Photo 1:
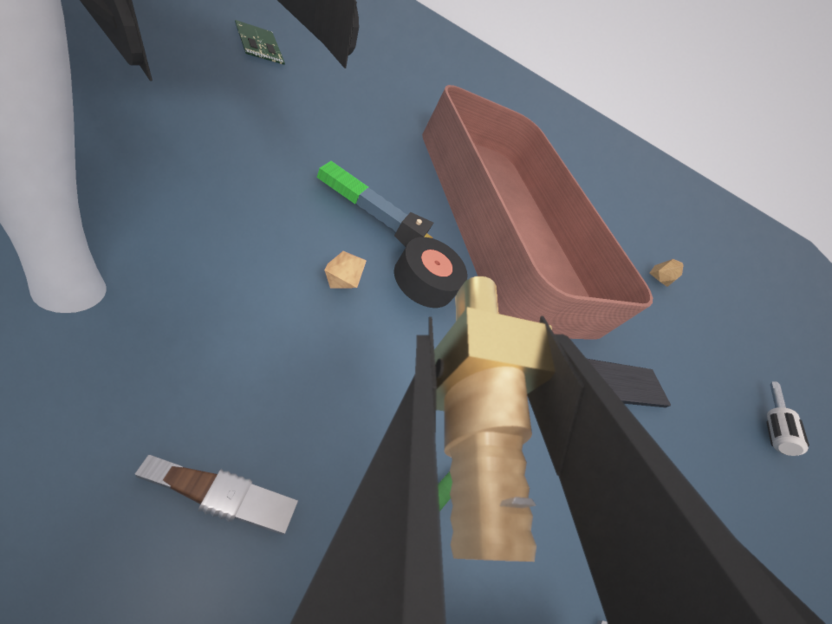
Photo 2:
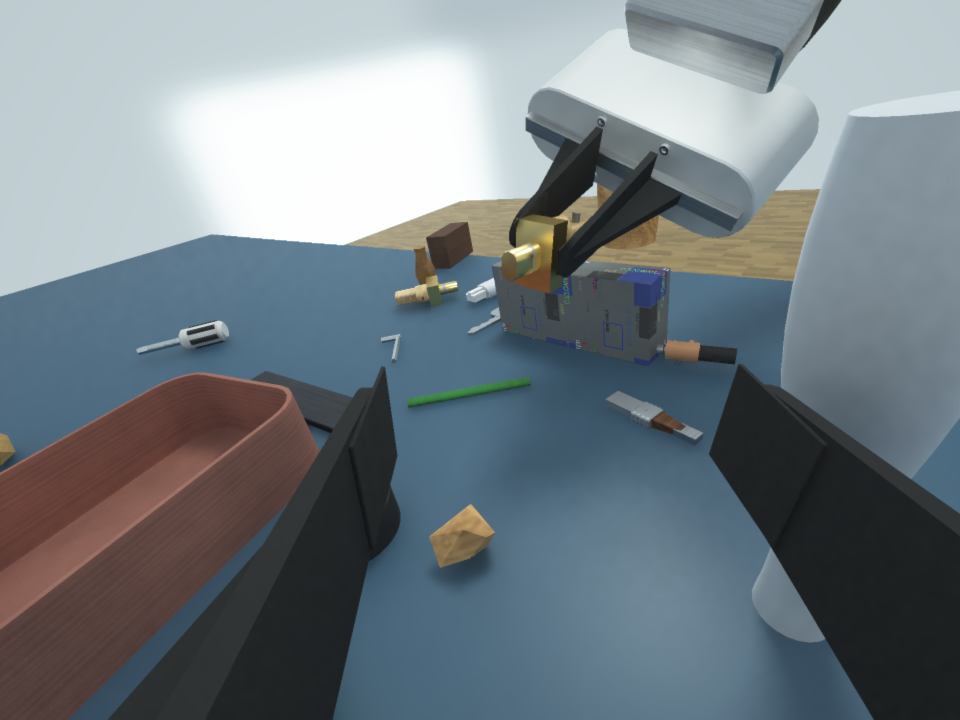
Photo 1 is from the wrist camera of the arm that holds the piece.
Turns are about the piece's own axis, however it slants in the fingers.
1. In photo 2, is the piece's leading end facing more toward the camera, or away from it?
toward
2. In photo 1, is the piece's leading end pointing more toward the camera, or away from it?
away
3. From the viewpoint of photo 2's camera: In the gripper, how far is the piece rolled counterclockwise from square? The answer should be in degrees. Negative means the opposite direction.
18
